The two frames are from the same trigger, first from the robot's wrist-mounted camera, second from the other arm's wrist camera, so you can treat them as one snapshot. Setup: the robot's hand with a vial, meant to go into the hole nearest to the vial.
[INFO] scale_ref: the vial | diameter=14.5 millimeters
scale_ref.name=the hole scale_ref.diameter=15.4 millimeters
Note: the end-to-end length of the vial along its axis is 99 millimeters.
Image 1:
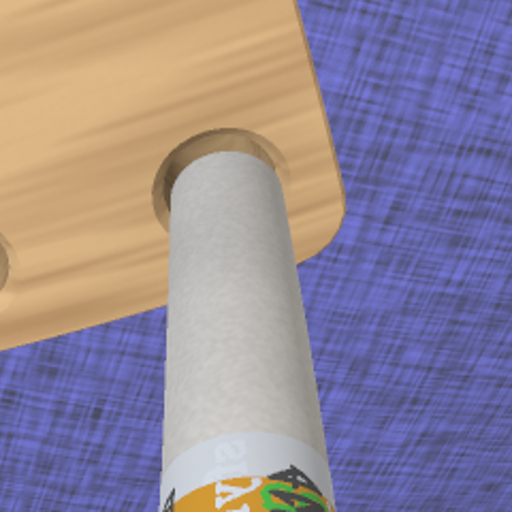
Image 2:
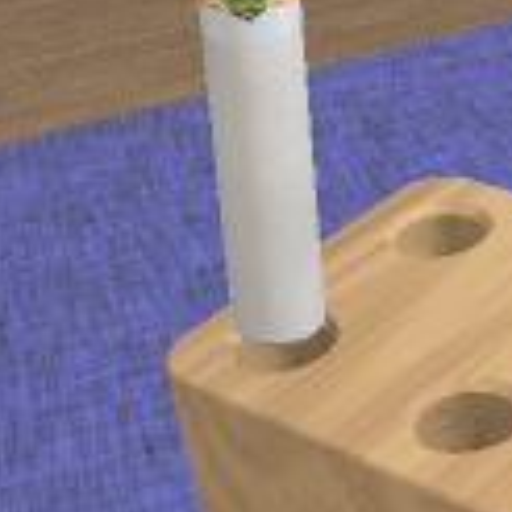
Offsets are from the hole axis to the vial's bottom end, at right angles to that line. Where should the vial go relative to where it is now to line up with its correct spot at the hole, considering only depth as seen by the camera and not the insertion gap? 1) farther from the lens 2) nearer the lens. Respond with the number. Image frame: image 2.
1
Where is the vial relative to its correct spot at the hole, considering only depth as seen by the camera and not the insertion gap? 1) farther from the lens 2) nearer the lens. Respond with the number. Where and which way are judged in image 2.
2
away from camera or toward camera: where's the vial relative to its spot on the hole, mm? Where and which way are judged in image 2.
toward camera, 1 mm
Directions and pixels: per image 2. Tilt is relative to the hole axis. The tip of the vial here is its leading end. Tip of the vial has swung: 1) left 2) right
1
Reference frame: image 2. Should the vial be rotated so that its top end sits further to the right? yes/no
no
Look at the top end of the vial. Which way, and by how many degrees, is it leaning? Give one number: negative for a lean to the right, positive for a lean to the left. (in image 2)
-5.9°
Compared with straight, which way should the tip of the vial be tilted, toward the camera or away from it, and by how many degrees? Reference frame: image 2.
Away from the camera, 3.8°
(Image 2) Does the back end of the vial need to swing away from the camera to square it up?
No
